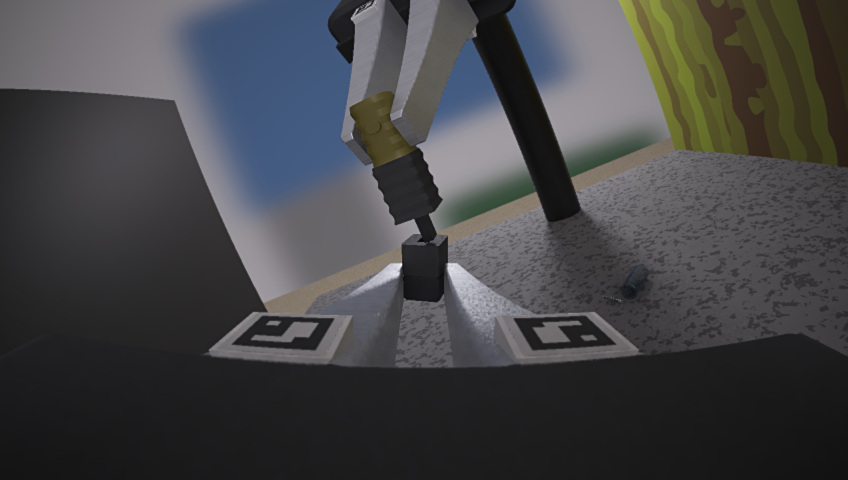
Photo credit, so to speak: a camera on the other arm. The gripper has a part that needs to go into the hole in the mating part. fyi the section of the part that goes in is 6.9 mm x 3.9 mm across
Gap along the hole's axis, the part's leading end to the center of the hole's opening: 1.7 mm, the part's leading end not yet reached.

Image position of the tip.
(431, 238)

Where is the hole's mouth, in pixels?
(425, 239)

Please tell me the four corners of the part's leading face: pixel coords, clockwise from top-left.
(428, 236), (437, 234), (433, 240), (424, 243)

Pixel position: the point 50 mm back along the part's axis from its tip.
(379, 121)

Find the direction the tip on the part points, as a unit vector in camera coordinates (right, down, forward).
[0.39, 0.89, 0.25]

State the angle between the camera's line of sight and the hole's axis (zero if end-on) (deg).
76°

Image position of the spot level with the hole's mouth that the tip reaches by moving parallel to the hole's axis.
(431, 242)

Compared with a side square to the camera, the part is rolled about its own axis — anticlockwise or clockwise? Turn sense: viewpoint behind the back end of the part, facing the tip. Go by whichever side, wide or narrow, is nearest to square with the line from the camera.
clockwise

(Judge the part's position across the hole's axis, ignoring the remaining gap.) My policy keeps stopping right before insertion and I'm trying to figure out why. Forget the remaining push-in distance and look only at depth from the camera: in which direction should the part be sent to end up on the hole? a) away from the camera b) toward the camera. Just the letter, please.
a

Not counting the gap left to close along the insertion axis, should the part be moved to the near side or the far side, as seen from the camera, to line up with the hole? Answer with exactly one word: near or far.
far

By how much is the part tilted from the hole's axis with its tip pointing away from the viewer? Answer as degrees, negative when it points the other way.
2

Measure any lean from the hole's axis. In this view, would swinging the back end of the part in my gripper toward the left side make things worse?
Yes

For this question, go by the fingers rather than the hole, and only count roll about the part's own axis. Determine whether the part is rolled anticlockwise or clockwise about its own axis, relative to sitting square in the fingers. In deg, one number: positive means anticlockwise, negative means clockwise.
7
